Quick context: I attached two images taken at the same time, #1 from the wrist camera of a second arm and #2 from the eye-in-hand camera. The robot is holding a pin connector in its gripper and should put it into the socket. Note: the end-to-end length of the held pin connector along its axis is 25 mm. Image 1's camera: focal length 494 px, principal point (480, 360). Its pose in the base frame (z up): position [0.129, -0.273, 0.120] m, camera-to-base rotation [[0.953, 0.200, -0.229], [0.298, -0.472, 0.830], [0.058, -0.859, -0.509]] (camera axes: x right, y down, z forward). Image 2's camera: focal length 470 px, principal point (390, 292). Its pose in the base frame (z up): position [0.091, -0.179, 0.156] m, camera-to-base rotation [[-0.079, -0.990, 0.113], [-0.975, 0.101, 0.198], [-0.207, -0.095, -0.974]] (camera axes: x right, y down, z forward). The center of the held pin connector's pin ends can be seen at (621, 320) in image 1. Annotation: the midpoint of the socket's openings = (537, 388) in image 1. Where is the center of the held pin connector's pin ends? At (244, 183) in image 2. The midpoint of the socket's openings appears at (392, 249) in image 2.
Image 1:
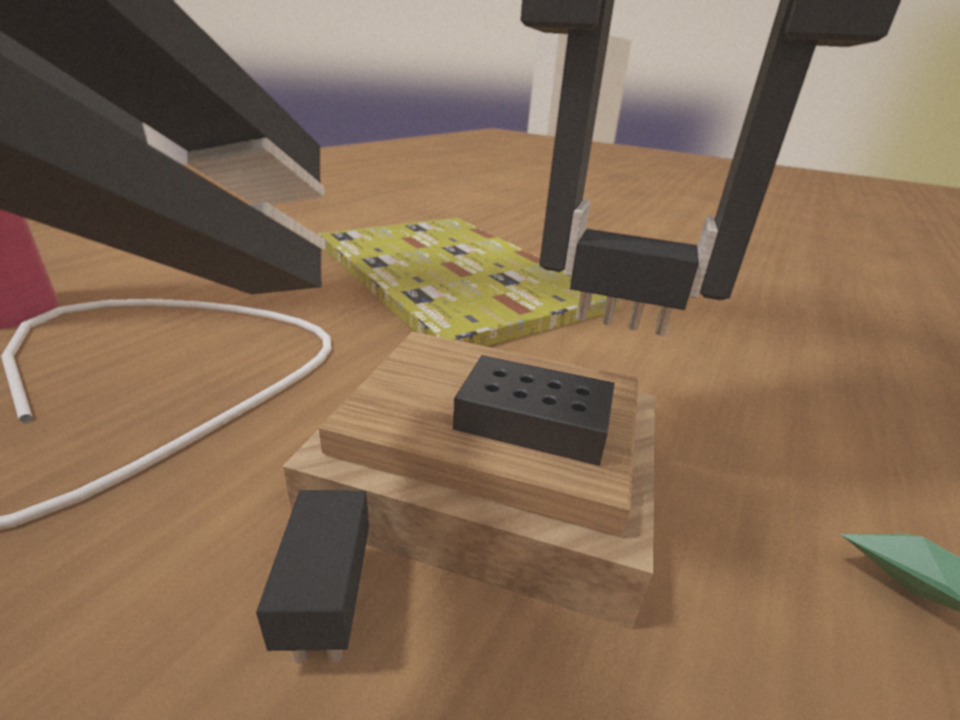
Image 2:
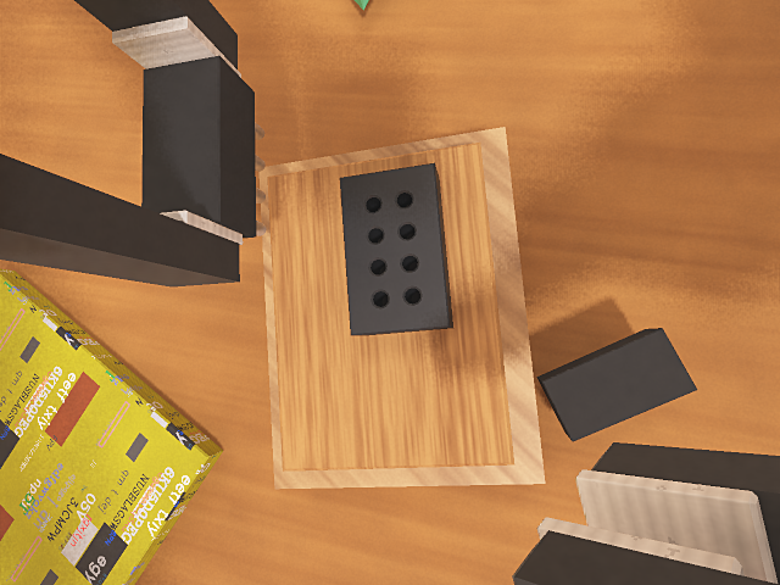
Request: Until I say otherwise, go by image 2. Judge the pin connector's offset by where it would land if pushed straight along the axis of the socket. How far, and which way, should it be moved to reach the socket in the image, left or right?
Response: 34.9 mm right
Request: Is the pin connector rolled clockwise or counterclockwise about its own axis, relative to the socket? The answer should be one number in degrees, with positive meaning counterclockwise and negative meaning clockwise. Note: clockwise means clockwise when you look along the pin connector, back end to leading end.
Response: -2
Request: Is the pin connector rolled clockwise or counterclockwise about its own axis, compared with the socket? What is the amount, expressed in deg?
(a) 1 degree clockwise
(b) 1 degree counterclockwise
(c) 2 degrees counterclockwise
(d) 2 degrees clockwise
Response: d
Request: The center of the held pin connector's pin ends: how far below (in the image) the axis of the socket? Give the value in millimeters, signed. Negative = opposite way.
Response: -15.9
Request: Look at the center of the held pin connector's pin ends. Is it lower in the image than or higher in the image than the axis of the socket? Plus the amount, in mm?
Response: Higher, 15.9 mm
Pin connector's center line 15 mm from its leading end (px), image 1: (631, 275)
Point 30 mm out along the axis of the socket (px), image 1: (552, 288)
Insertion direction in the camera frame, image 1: [-0.06, 0.86, 0.51]
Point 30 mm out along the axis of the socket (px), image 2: (359, 219)
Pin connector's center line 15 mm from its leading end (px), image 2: (208, 160)
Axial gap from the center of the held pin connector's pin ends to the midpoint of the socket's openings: 9.8 mm
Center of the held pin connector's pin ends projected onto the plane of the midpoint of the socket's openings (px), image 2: (263, 195)
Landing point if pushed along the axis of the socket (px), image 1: (614, 347)
